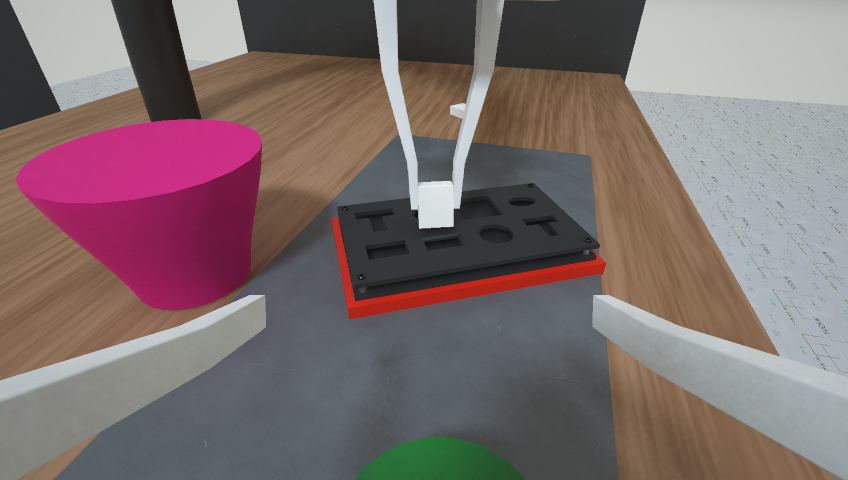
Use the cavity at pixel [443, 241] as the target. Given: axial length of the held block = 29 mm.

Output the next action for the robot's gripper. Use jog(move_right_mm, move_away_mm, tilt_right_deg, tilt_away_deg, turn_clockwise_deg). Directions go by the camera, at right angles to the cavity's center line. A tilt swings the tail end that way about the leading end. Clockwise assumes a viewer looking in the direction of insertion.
jog(5.5, -13.6, 2, -11, -11)

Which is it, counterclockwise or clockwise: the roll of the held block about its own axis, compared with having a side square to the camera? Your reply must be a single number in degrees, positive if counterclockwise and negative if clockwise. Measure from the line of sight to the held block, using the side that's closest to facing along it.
5

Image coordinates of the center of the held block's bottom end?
[435, 225]

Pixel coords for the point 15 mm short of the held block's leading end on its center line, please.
[435, 204]

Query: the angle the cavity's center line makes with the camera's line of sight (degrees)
56

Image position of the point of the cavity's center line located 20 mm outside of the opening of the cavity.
[444, 214]

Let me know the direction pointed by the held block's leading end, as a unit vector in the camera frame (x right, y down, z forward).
[0.02, 0.92, 0.40]

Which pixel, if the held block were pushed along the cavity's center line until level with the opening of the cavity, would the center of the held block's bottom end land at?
[435, 229]

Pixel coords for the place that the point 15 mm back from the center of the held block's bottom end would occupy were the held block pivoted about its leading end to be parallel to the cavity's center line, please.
[436, 205]
